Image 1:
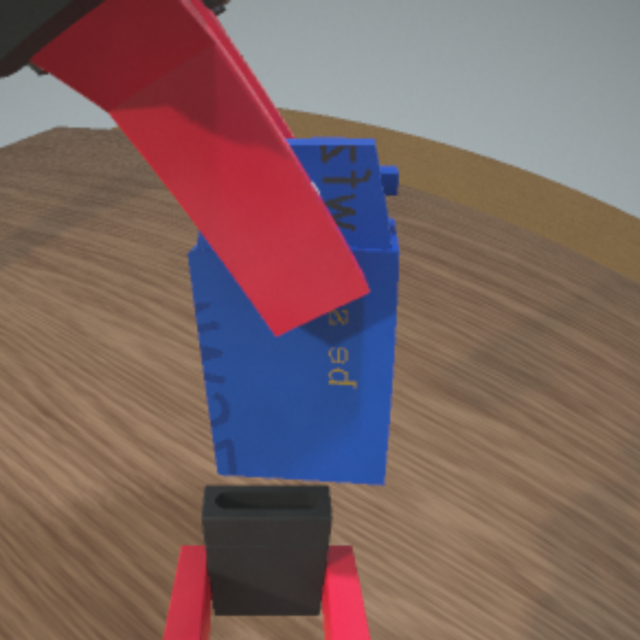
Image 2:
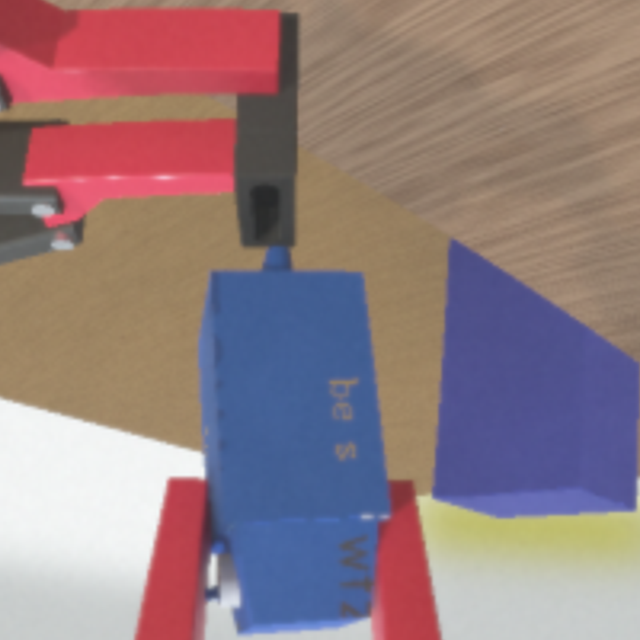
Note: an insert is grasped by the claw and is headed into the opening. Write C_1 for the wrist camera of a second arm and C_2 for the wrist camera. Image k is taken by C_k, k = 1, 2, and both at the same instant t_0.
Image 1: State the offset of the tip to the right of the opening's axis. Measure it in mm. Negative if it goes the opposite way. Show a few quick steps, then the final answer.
Tip at [308, 471], opening at [266, 500]
Gap along the axis ≈ 6.6 mm
Pushed straight in, it lands at [306, 497]
Its miss has a component of 39.6 px to the right
Scale that way ≈ 5.3 px/mm
Offset = 39.6 / 5.3 = 7.5 mm
Answer: 7.5
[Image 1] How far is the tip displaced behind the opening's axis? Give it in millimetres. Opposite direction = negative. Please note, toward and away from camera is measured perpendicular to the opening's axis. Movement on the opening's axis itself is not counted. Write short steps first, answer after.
Image 1: tip at [308, 471], opening at [266, 500]
Image 2: tip at [271, 273], opening at [266, 215]
Let g be the gap along the axis, d the offset away from image 1's camera, and s the offset to the right in image 1
s ≈ 7.5 mm
In image 1 it looks 5.3 mm out along the axis: 0.71 g + 0.71 d - 0.04 s = 5.3
In image 2 it looks 1.1 mm across the axis (right is positive): 1.0 d - 0.01 s = 1.1
Solving: g = 6.7 mm, d = 1.2 mm
Answer: 1.2
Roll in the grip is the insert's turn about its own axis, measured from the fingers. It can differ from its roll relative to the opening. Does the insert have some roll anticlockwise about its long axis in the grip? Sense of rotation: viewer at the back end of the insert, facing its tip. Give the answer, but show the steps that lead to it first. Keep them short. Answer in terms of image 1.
Across its tip, its midline runs from [260, 468] to [356, 474]
Square in the fingers, that would run from [259, 473] to [356, 469]
So it's rolled about 9° clockwise
Answer: no
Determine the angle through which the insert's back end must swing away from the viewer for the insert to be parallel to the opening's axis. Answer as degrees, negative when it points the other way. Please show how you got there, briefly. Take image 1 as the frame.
If it were straight, the insert would be seen about 48° from end-on
It's seen about 53° from end-on
Its back end leans 53 - 48 = 5° away from the viewer, so its tip points toward the viewer
Answer: -5
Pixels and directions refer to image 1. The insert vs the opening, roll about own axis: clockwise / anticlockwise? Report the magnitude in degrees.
clockwise, 10°
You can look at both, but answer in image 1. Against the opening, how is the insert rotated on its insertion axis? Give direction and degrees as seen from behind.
Clockwise 10°
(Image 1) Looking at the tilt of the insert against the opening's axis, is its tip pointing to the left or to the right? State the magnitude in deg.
right, 4°
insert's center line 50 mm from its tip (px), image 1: [299, 186]
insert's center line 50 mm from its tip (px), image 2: [295, 582]
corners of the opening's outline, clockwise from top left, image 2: [249, 184], [280, 185], [281, 242], [254, 242]
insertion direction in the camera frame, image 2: [0.01, -0.98, 0.18]
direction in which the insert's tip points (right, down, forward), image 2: [-0.08, -0.97, 0.23]
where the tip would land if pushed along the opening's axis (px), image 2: [272, 237]
